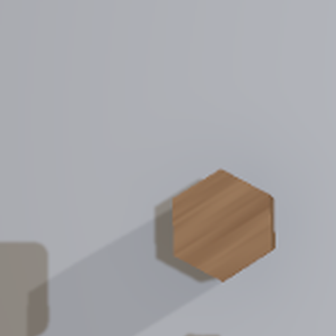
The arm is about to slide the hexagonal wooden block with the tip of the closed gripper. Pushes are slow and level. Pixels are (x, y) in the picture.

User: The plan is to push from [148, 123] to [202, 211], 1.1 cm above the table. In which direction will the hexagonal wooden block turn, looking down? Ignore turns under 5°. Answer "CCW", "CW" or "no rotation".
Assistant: CCW
